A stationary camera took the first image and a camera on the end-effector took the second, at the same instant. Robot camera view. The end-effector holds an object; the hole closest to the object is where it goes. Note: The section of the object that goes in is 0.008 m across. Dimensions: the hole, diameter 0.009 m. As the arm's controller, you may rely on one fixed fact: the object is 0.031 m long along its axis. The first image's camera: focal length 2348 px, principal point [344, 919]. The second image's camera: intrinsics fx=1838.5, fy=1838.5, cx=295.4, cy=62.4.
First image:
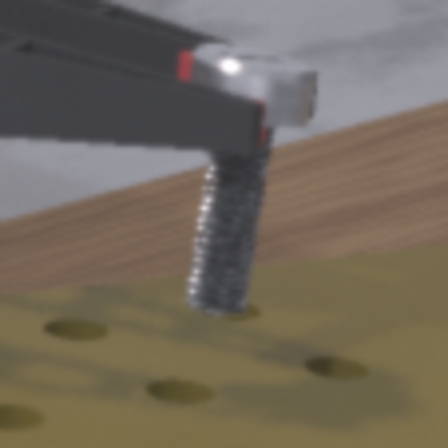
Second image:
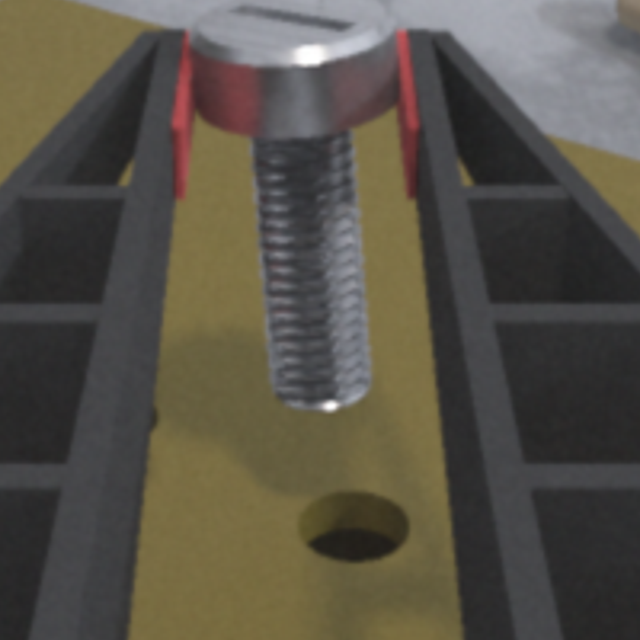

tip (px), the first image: [215, 307]
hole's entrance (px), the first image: [179, 391]
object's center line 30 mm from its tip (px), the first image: [254, 64]
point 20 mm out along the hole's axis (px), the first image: [190, 237]
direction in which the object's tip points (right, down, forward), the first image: [-0.19, 0.86, 0.48]
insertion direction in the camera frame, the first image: [-0.10, 0.84, 0.53]
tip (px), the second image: [321, 387]
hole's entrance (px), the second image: [353, 525]
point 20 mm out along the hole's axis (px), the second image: [357, 309]
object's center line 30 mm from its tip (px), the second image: [292, 27]
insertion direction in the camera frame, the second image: [0.00, 0.91, 0.41]
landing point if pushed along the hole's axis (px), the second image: [320, 501]
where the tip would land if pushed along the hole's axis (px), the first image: [209, 390]
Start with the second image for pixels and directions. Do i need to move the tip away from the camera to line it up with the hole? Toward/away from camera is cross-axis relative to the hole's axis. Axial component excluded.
no
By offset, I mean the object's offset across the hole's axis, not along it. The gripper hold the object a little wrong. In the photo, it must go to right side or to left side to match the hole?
Right side
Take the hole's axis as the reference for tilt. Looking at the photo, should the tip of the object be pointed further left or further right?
It should be pointed further left.
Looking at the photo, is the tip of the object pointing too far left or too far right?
It's pointing too far right.
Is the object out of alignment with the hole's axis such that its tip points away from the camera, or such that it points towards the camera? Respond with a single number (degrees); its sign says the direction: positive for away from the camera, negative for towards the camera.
-3.5
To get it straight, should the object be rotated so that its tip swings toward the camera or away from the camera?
Away from the camera
